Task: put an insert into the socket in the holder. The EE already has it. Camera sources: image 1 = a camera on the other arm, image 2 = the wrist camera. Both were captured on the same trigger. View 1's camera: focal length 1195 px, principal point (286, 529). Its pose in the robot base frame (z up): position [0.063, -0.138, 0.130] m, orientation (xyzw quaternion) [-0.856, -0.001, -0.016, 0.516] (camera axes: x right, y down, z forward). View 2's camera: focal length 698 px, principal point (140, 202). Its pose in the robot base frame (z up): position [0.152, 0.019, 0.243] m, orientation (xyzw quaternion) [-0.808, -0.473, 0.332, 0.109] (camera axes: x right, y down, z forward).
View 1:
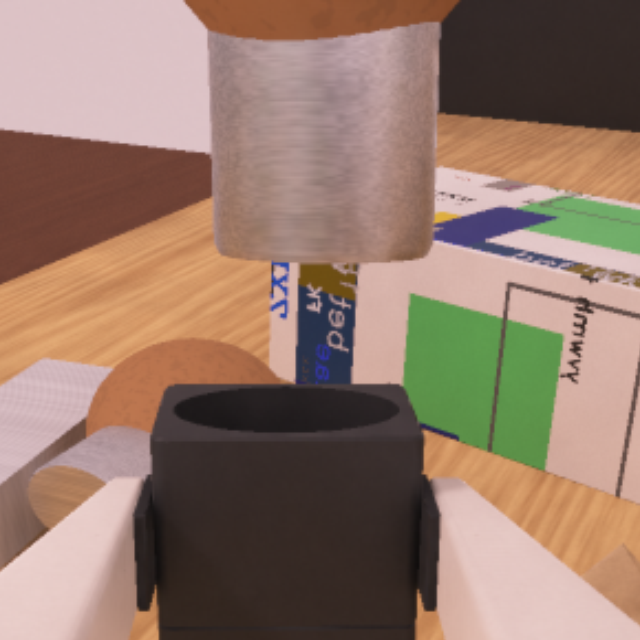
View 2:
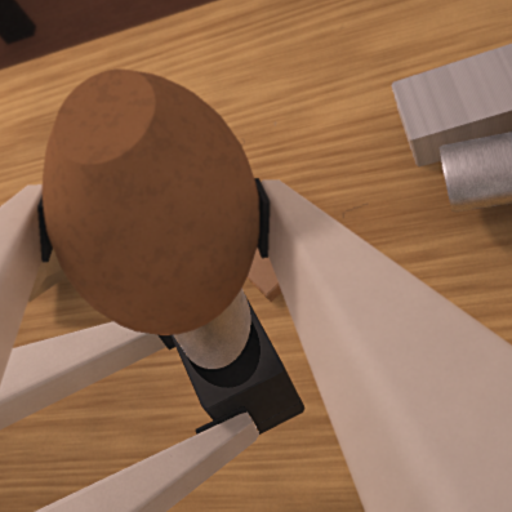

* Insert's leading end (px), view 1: (321, 253)
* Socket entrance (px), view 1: (286, 408)
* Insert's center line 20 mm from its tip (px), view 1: (321, 63)
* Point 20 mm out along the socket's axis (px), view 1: (286, 234)
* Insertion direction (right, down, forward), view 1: [0.00, 0.93, 0.37]
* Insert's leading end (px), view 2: (214, 322)
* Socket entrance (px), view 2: (220, 341)
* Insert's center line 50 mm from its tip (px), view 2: (149, 199)
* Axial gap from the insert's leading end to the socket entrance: 18 mm
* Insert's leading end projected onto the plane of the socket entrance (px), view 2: (232, 351)
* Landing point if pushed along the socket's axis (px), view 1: (320, 404)
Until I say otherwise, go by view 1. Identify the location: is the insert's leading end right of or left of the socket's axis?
Right
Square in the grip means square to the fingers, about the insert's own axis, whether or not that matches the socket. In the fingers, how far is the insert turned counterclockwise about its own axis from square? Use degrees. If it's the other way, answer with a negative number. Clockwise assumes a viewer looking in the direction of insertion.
0
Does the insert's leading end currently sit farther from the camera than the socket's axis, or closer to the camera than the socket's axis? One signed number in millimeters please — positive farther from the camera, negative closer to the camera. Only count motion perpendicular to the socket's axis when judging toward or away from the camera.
2
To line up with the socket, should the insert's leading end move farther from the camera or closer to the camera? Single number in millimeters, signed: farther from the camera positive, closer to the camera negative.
-2
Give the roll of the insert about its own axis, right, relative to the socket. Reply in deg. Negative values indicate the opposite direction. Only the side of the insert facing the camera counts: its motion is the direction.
-20
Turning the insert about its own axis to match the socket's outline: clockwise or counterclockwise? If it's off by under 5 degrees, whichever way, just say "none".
Counterclockwise
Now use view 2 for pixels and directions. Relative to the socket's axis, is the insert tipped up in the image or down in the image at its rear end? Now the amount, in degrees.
Up, 1 degree
